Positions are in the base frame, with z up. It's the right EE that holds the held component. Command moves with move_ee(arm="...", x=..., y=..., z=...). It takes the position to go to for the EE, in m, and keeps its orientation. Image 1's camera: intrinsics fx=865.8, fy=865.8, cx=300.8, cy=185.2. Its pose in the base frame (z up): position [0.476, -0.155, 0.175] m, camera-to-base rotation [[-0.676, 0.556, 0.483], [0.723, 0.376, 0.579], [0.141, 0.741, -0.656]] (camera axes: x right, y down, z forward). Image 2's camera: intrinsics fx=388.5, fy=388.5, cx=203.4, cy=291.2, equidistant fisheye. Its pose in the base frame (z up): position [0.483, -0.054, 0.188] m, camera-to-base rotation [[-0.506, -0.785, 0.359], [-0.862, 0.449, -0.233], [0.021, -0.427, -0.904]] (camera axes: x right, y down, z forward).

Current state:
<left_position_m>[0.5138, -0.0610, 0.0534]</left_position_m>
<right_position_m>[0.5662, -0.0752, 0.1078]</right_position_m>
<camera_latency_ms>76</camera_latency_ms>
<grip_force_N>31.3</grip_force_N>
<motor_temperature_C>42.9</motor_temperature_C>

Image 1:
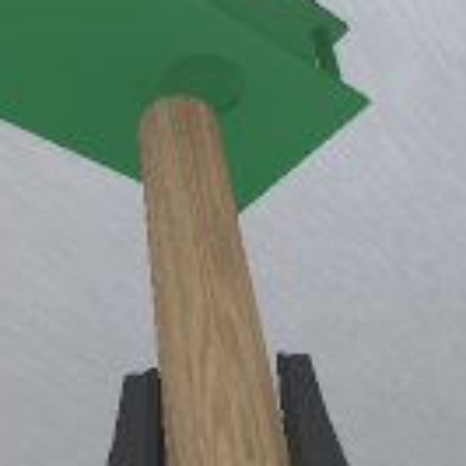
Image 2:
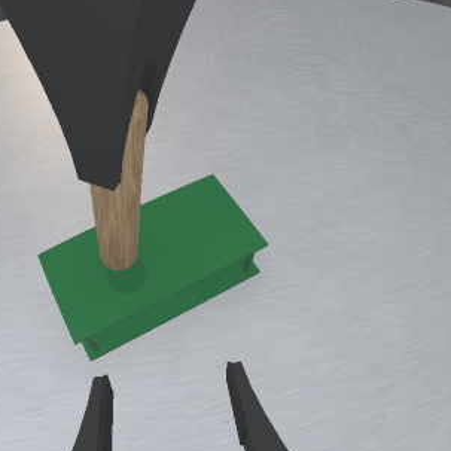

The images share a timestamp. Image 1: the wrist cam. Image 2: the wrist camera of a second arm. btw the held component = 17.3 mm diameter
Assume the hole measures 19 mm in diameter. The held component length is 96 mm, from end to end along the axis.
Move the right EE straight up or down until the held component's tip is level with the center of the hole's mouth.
move_ee(arm="right", x=0.5662, y=-0.0752, z=0.1028)
